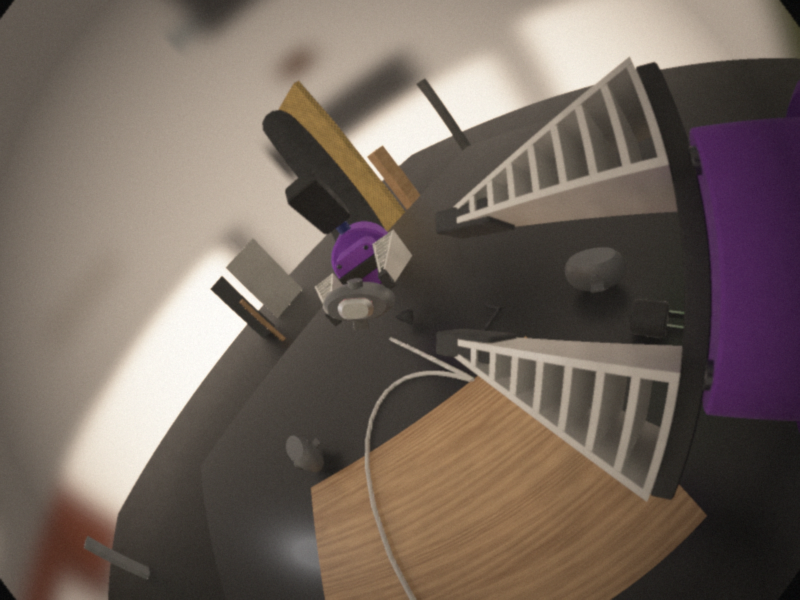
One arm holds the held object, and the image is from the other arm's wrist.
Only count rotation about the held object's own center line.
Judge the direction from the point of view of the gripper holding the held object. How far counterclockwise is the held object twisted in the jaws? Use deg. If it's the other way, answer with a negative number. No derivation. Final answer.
31

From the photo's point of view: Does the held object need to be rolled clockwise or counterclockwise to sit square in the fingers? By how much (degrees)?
31° counterclockwise

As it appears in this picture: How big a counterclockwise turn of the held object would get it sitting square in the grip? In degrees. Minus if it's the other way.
31

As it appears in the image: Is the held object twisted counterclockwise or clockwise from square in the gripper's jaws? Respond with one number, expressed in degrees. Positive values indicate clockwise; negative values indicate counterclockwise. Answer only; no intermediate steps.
31
